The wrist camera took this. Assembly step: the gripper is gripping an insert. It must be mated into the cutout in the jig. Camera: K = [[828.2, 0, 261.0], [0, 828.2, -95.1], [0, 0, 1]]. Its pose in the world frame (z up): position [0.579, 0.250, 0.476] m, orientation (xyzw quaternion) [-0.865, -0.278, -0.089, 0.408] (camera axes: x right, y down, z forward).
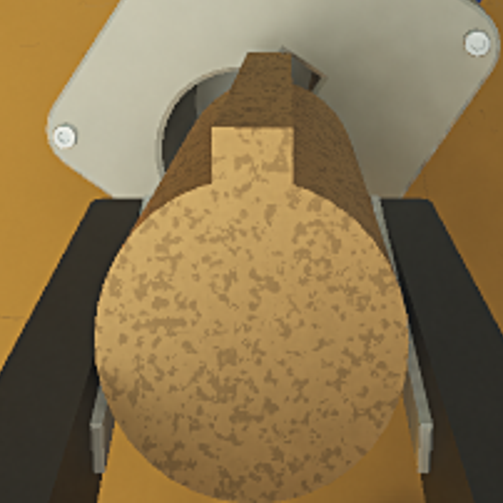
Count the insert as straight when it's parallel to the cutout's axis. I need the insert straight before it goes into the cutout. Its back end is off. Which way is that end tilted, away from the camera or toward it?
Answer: Toward the camera.
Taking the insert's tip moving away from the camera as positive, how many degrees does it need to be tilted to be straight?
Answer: -8°
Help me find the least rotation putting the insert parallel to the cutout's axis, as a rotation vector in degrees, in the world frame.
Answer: [8, 0, 0]
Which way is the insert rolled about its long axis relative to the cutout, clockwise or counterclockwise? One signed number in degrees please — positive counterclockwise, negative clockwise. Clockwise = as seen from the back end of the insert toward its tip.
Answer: 33
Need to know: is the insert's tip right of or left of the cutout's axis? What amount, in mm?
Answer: 5.4 mm right
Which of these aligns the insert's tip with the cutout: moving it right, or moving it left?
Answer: Left
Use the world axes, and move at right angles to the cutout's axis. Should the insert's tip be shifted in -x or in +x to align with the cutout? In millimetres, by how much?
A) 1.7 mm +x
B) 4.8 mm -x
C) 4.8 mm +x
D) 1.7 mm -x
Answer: B
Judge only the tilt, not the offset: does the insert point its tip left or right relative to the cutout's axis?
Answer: Left
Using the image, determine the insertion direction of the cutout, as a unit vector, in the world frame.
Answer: [0.00, 0.82, -0.57]
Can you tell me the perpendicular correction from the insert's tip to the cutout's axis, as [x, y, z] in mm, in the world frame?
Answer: [-4.8, -1.7, -2.4]
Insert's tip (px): (268, 167)
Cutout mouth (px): (242, 154)
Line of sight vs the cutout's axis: 21°
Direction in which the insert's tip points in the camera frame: [0.03, 0.07, 1.00]
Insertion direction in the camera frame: [0.12, -0.05, 0.99]
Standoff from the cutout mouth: 5.2 mm
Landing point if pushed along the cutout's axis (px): (271, 157)
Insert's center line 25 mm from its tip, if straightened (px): (250, 226)
